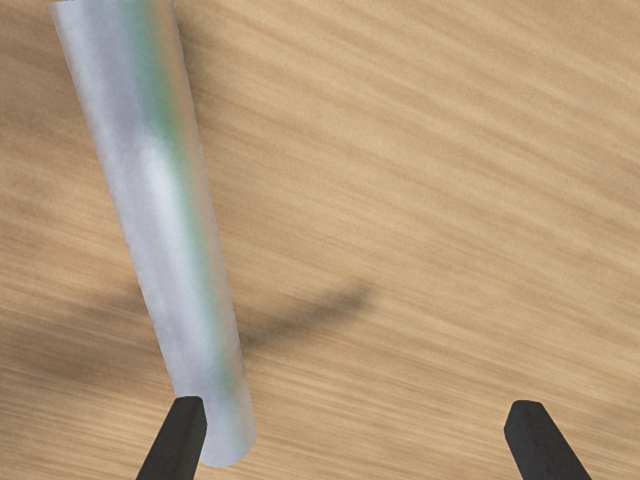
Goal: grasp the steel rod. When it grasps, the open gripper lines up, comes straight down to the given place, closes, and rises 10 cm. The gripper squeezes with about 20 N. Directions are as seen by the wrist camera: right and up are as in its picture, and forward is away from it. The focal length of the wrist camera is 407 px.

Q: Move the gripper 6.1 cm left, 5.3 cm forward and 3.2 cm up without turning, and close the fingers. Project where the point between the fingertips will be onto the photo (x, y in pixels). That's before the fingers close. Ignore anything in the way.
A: (192, 278)

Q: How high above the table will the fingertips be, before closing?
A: 1.2 cm

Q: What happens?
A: It's held firmly, and lifts cleanly.

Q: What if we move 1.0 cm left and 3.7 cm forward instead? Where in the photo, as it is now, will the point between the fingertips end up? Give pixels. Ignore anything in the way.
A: (319, 370)

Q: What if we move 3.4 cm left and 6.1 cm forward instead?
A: (263, 352)

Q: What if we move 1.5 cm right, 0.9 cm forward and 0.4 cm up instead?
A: (404, 388)
